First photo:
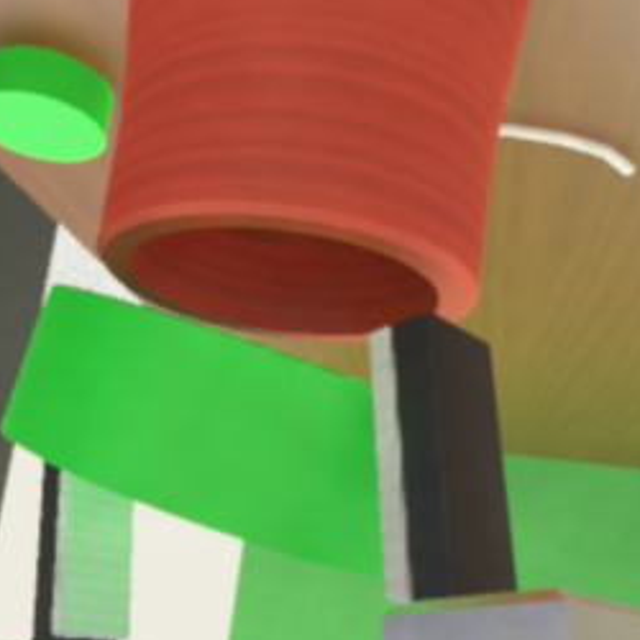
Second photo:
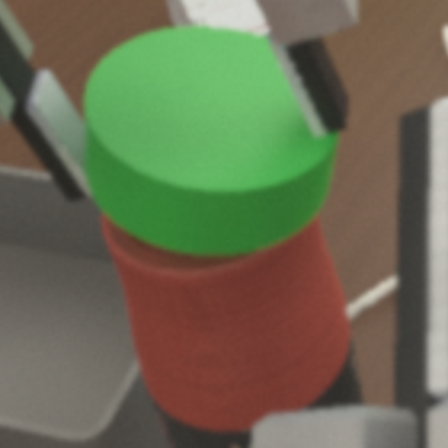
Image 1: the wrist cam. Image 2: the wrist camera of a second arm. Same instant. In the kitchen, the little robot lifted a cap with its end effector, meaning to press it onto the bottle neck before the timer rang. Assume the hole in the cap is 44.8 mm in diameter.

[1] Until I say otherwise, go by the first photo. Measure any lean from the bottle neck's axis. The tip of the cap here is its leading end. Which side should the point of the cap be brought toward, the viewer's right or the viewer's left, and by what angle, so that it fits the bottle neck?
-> The viewer's left, 11°
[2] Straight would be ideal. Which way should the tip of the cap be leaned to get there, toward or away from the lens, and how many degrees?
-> Away from the lens, 11°
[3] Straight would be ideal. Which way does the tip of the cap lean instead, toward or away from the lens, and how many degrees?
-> Toward the lens, 11°
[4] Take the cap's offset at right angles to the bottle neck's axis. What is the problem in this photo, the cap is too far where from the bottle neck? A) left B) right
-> A
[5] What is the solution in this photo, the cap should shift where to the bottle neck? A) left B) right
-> B
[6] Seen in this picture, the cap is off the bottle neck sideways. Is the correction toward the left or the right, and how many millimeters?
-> Toward the right, 2 mm
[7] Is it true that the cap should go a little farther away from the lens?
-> No
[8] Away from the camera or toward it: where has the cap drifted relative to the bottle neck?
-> Away from it
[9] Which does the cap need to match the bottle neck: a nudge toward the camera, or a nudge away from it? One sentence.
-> It needs a nudge toward the camera.
